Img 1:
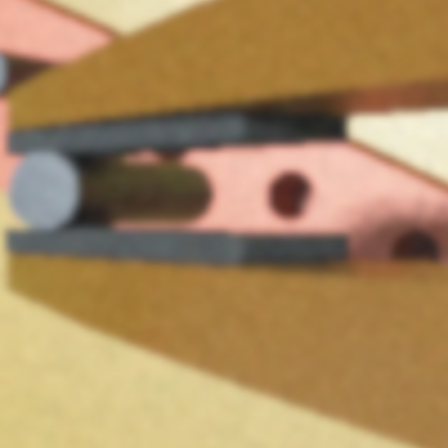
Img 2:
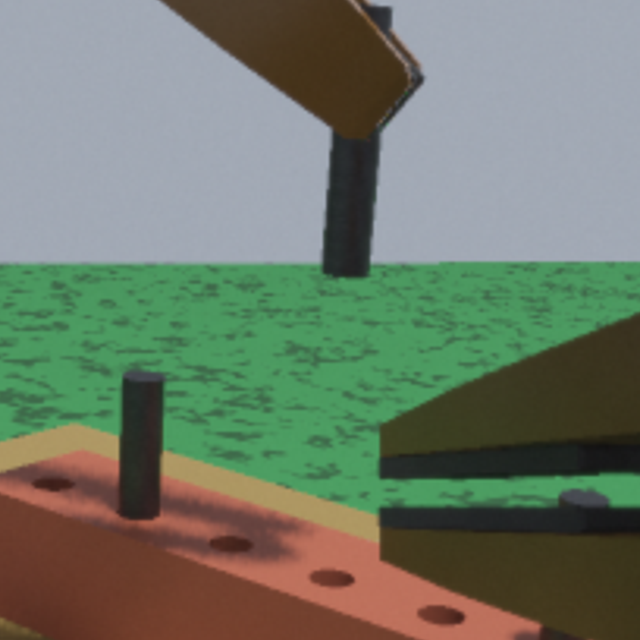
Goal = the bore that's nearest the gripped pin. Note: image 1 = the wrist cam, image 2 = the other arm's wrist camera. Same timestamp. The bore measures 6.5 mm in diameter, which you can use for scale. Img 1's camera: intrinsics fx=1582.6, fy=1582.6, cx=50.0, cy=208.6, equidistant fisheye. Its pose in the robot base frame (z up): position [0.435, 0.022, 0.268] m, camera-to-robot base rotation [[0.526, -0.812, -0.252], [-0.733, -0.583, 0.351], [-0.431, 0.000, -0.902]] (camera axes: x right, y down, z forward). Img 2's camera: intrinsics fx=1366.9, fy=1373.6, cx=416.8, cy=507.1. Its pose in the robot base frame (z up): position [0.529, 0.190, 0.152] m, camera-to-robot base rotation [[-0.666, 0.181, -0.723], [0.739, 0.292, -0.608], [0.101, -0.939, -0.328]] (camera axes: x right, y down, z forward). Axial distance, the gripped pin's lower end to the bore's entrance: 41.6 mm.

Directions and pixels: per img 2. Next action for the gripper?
Move the gripped pin 1.7 mm right. Then slide it straight in.
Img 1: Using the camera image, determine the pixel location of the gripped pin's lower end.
[185, 194]
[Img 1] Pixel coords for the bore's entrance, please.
[290, 195]
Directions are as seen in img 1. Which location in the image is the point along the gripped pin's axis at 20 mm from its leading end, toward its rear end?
[103, 192]
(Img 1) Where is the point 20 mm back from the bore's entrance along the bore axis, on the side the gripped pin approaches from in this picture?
[238, 194]
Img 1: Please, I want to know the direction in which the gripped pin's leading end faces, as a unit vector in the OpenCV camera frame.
[0.43, 0.00, 0.90]
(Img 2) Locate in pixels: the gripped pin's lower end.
[344, 273]
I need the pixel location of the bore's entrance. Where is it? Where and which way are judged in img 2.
[331, 578]
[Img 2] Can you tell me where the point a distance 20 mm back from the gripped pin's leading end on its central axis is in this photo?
[358, 111]
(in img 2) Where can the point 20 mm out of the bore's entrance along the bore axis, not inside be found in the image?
[344, 438]
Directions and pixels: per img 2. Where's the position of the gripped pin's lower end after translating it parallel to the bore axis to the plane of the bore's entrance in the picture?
[319, 576]
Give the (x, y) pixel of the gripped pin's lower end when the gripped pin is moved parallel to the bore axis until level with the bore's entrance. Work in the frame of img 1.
[304, 197]
